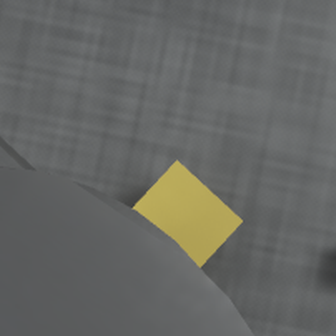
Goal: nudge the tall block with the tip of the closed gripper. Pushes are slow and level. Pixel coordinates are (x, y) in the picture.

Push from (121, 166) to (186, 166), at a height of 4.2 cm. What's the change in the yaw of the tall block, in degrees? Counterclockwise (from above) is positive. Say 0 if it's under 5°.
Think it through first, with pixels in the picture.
In the picture, it goes mostly right.
The center of mass is at (175, 226).
The push's line passes above the center of mass.
Pushing right, above the center of mass, turns it clockwise.
Answer: -31
